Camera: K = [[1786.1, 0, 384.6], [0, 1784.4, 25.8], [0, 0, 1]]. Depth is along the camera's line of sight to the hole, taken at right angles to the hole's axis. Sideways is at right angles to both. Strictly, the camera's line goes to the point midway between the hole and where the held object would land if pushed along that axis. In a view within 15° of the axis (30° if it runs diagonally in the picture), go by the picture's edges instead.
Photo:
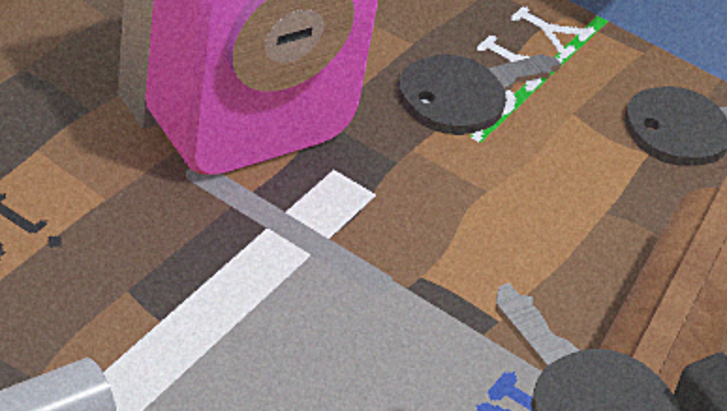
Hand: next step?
It's lined up and straight, so guide it straight in.
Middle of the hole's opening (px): (294, 36)
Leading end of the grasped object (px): (503, 288)
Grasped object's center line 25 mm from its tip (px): (588, 390)
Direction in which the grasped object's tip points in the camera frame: [-0.53, -0.59, 0.61]
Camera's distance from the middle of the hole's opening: 35.9 cm
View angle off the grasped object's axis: 61 deg
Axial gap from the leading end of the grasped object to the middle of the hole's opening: 74.5 mm
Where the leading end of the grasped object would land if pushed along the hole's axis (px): (295, 35)
